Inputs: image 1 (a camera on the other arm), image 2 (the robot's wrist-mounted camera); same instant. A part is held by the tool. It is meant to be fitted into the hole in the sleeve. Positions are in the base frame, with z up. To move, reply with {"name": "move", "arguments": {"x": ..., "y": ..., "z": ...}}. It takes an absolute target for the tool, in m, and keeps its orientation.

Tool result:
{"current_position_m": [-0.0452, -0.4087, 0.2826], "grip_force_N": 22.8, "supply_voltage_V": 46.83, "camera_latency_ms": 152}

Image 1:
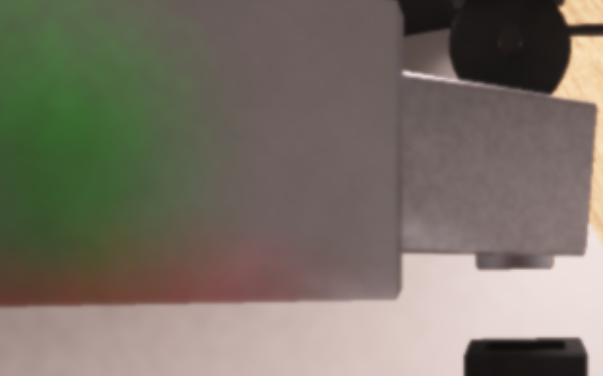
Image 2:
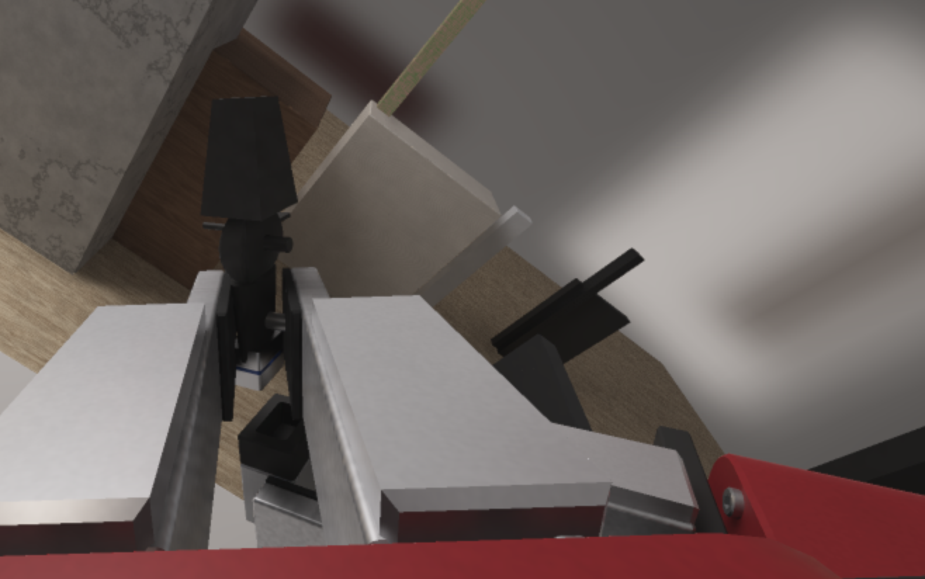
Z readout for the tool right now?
0.2826 m

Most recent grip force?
22.8 N
